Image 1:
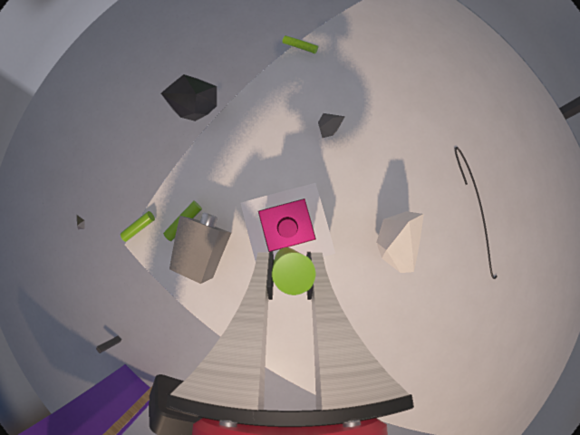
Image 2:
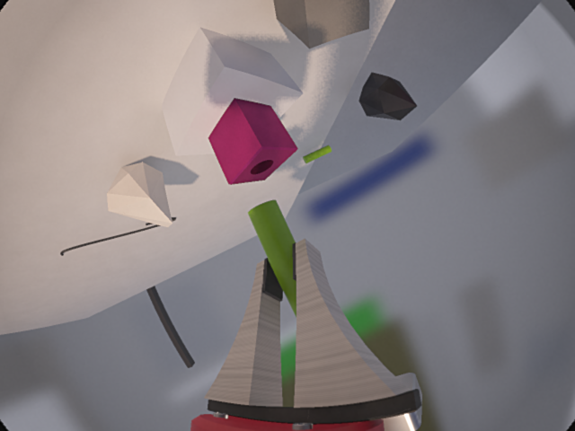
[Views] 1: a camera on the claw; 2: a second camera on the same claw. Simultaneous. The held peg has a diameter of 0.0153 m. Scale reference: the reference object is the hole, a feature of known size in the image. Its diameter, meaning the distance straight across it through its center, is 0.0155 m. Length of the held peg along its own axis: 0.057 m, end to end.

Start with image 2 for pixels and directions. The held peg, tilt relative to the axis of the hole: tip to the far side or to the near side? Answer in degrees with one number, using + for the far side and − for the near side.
-1
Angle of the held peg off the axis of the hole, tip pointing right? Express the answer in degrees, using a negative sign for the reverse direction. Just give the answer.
+3
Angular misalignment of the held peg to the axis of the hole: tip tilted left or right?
Right
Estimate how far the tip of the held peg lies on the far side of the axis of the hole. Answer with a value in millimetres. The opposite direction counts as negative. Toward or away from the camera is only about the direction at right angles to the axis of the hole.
-19
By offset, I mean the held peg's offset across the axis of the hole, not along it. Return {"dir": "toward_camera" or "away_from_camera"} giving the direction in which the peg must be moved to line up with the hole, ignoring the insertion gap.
{"dir": "away_from_camera"}
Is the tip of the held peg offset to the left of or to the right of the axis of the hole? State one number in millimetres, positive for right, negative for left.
-10
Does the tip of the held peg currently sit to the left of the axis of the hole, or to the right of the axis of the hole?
Left
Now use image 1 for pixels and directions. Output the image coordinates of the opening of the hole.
[287, 227]
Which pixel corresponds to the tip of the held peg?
[287, 259]
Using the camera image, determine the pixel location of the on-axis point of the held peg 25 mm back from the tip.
[289, 264]
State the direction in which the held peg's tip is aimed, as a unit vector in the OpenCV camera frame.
[-0.06, 0.10, 0.99]
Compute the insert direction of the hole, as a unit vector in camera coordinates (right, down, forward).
[0.00, 0.10, 0.99]
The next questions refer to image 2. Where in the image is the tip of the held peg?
[262, 207]
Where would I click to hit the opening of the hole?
[262, 167]
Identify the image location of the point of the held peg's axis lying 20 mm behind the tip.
[279, 244]
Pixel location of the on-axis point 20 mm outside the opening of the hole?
[276, 195]
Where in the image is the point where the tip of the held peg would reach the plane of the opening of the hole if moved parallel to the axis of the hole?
[240, 163]
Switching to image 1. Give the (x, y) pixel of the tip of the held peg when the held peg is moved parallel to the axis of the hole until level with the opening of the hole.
[287, 256]
